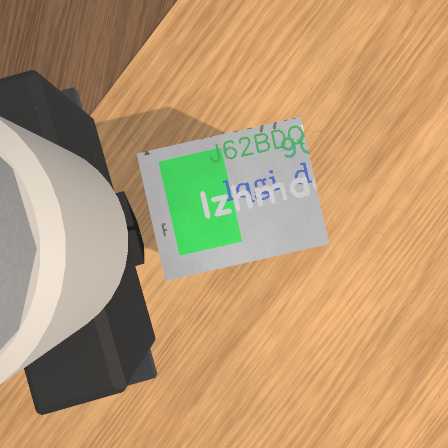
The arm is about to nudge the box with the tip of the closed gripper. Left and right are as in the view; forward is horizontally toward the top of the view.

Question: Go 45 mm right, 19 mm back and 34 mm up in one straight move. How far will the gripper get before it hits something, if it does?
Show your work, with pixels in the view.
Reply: Path of the gripper's tip: (136, 234) to (205, 269)
Height above the table: 15 mm to 49 mm
After 13 mm, a finger hits the box at (163, 273).
Answer: About 13 mm
